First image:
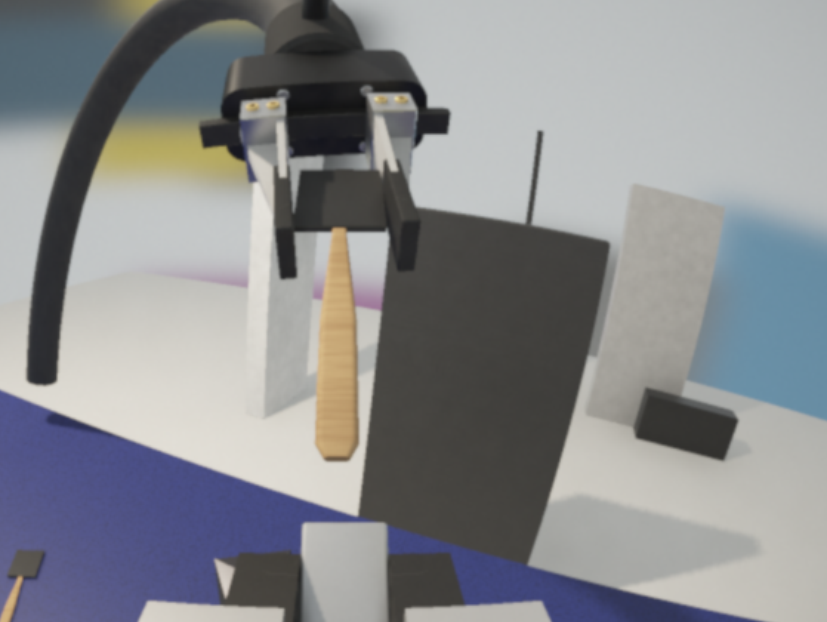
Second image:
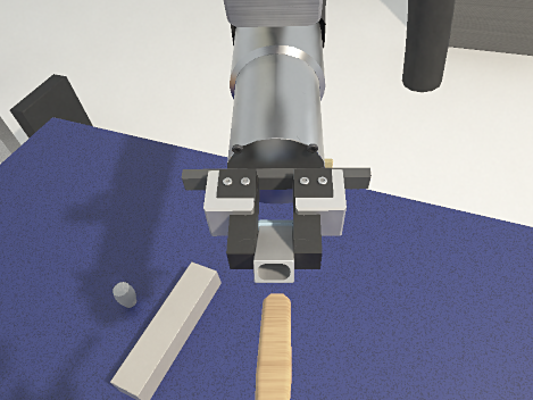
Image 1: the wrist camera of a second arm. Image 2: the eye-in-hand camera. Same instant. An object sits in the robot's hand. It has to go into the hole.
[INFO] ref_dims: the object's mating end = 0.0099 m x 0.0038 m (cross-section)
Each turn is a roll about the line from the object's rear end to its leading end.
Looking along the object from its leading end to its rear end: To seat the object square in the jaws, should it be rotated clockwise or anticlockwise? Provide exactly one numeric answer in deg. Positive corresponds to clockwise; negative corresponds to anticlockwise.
-0.2
